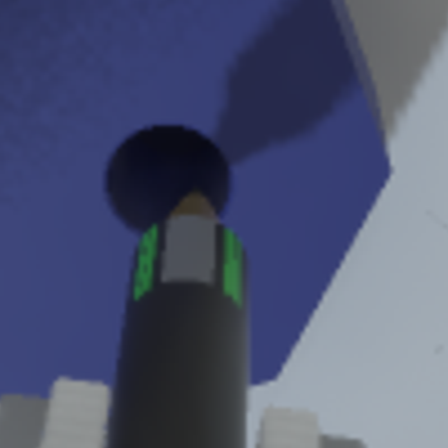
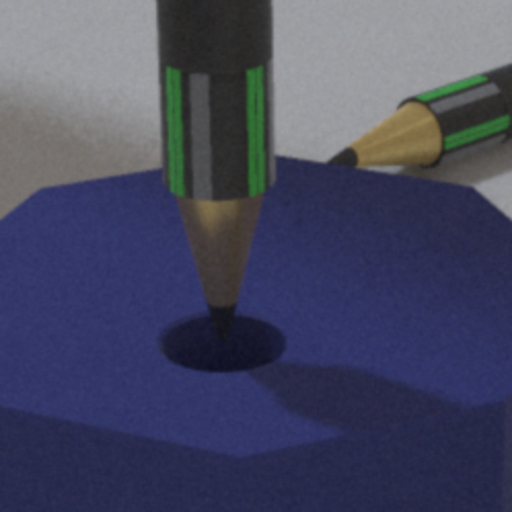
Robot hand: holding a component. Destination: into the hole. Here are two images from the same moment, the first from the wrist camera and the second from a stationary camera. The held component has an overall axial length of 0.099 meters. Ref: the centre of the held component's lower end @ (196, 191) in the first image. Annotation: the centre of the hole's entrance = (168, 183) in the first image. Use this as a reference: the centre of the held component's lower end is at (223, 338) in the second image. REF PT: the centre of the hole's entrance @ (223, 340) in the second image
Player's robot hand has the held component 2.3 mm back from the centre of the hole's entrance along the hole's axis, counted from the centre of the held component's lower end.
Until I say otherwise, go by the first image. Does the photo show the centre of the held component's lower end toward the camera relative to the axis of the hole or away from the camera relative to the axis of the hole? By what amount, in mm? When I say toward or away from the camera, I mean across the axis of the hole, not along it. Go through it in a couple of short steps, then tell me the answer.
The first image: leading end at (196, 191), hole at (168, 183)
The second image: leading end at (223, 338), hole at (223, 340)
Let g be the gap along the axis, d the offset away from the first image's camera, and s the offset to the right in the first image
s ≈ 3.8 mm
In the first image it looks 0.6 mm out along the axis: 0.4 g + 0.91 d - 0.02 s = 0.6
In the second image it looks 0.3 mm out along the axis: 0.88 g + 0.05 d - 0.47 s = 0.3
Solving: g = 2.4 mm, d = -0.3 mm
So: 0.3 mm toward
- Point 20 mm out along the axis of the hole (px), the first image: (161, 249)
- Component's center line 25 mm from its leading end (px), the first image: (189, 277)
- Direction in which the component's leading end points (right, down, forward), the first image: [0.09, -0.45, 0.89]
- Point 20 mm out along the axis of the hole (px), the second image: (220, 202)
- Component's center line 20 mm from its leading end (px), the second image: (219, 198)
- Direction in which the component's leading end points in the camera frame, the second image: [0.00, 0.90, 0.44]
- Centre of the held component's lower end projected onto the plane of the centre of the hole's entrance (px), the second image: (223, 353)
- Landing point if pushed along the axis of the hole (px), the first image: (196, 184)
